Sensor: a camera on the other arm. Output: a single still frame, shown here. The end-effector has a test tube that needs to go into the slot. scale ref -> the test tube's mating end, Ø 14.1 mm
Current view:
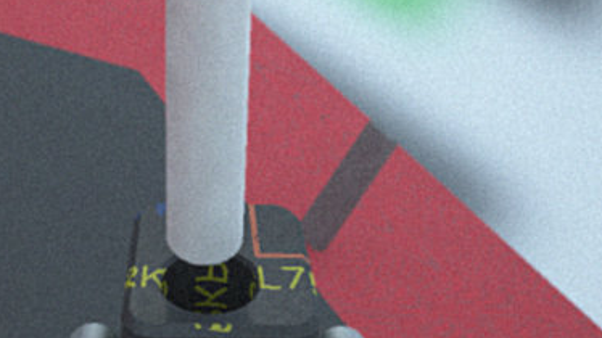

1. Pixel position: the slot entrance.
[208, 278]
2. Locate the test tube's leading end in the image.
[204, 240]
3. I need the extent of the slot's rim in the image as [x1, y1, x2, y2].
[161, 249, 257, 311]
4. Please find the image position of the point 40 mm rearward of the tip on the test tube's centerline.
[207, 48]
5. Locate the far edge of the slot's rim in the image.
[209, 249]
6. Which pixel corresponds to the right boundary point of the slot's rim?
[257, 279]
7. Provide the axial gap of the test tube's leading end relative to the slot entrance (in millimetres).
6 mm
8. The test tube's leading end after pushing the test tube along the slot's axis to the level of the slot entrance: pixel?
[204, 271]
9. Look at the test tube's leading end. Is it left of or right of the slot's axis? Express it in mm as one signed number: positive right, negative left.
-1
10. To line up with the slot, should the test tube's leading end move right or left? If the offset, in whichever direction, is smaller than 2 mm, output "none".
none
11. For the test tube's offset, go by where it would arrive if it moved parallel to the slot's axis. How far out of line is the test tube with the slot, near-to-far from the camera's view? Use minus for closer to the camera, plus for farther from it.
+2 mm
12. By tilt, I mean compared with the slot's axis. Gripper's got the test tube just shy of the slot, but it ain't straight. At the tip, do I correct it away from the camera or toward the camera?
Toward
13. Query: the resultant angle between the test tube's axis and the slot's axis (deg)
8 degrees
